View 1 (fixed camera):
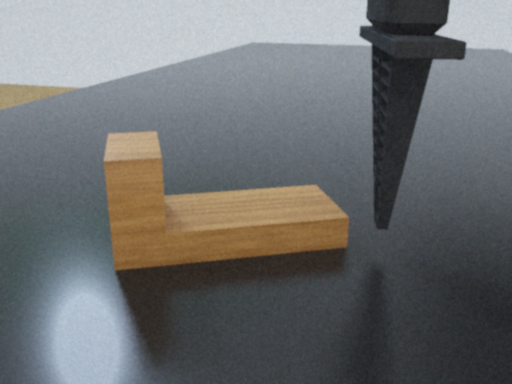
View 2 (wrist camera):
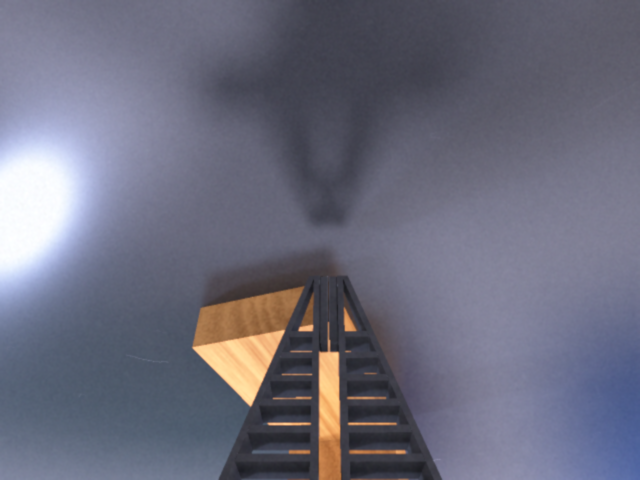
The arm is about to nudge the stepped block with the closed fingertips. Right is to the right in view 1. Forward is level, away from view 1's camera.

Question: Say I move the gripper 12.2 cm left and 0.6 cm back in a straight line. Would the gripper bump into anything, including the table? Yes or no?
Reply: Yes
